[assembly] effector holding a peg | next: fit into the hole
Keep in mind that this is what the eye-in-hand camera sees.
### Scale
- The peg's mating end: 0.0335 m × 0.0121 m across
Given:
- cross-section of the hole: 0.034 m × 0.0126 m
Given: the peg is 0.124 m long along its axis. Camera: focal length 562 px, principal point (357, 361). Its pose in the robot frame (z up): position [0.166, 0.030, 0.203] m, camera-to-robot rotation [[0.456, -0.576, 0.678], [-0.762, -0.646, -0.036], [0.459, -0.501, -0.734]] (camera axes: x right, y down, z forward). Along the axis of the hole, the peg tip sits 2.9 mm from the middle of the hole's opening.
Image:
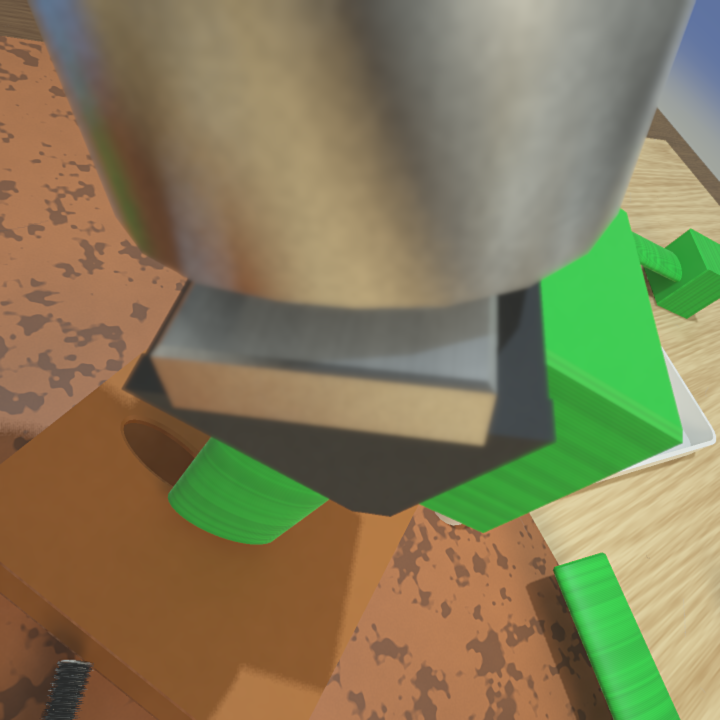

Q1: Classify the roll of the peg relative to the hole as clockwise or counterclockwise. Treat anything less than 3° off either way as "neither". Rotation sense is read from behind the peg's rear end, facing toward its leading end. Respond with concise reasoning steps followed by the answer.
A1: Across its leading end, its midline runs from (172, 497) to (269, 535)
Matched to the hole, that would run from (181, 482) to (262, 550)
So it's rolled about 19° counterclockwise
Answer: counterclockwise

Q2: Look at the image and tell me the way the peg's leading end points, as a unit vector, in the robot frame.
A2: [-0.04, 0.02, -1.00]

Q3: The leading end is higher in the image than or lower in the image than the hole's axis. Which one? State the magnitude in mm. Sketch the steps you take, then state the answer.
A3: Leading end at (222, 517), hole at (171, 457)
Gap along the axis ≈ 2.9 mm
Pushed straight in, it lands at (219, 520)
Its miss has a component of 53.3 px down in the image
Scale that way ≈ 3.3 px/mm
Offset = 53.3 / 3.3 = 16.2 mm
Answer: 16.2 mm lower

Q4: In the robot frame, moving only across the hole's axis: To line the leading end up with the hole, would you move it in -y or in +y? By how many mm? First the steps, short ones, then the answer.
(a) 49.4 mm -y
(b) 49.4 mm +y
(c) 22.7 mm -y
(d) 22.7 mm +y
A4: Move right ≈ -16.8 mm, along [0.51, -0.86, 0.00]
Move down in the image ≈ -16.2 mm, along [-0.86, -0.51, 0.00]
y: -16.8 × -0.86 + -16.2 × -0.51 = 22.7 mm
Answer: d

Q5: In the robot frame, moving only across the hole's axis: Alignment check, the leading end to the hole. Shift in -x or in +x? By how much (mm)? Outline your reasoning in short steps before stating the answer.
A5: Move right ≈ -16.8 mm, along [0.51, -0.86, 0.00]
Move down in the image ≈ -16.2 mm, along [-0.86, -0.51, 0.00]
x: -16.8 × 0.51 + -16.2 × -0.86 = 5.4 mm
Answer: 5.4 mm +x

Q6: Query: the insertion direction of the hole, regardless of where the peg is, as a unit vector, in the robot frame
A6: [0.00, 0.00, -1.00]

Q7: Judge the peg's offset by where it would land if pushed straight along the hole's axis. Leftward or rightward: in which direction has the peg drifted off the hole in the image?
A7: Rightward

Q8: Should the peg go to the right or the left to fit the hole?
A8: It should go to the left.

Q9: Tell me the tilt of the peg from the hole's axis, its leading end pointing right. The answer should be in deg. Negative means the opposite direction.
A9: -2

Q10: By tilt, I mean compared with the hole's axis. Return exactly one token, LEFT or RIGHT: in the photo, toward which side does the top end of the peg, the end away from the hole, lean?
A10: RIGHT

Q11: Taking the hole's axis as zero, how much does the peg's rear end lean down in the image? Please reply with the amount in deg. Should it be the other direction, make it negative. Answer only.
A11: -1

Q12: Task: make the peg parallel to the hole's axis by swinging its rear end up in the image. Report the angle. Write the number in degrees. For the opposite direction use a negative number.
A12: -1
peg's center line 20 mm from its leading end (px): (247, 492)
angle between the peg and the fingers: 32°
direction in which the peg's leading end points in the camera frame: [-0.50, 0.51, 0.70]
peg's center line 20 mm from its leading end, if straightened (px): (244, 494)
